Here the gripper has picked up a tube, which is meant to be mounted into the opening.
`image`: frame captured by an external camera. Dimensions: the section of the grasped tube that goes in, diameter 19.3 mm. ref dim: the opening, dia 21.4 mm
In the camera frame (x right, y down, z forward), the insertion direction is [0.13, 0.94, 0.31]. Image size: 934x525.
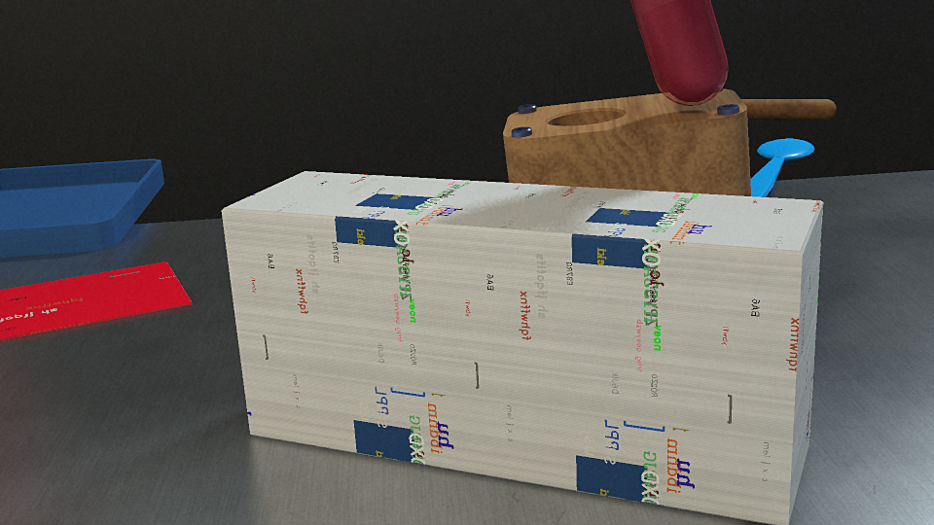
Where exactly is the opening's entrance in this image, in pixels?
(585, 116)

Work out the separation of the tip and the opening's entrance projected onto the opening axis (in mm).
2 mm

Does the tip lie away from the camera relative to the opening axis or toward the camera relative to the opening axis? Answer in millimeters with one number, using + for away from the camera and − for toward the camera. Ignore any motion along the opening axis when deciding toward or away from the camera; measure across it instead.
-7

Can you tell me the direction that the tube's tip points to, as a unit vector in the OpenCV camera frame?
[0.35, 0.88, 0.32]

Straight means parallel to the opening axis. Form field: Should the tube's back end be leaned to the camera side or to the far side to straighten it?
The back end should be leaned 4° to the far side.

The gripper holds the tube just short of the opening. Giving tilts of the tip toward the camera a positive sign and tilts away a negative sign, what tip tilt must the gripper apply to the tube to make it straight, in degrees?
+4°

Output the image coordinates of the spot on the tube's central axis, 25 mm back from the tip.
(674, 13)

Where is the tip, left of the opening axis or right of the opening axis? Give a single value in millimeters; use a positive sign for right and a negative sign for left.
31

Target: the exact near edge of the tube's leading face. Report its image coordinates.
(701, 104)

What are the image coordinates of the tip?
(700, 102)

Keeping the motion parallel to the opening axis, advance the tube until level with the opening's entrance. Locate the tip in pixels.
(701, 110)

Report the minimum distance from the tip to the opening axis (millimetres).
32 mm
